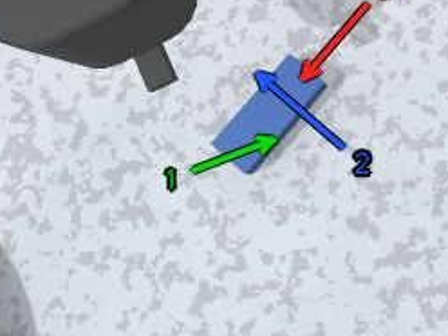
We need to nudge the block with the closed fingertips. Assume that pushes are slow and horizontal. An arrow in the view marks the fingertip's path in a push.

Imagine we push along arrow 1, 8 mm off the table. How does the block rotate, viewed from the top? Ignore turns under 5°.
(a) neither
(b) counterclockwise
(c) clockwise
b
